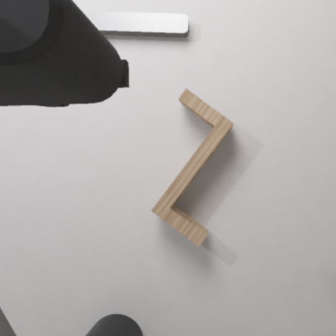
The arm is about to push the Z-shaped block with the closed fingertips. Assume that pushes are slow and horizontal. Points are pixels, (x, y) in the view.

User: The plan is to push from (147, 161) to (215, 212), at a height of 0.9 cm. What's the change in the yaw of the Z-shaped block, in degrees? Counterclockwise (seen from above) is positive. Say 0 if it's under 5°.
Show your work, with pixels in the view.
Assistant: In the view, it goes mostly right.
The center of mass is at (193, 167).
The push's line passes below the center of mass.
Pushing right, below the center of mass, turns it counterclockwise.
Answer: 45
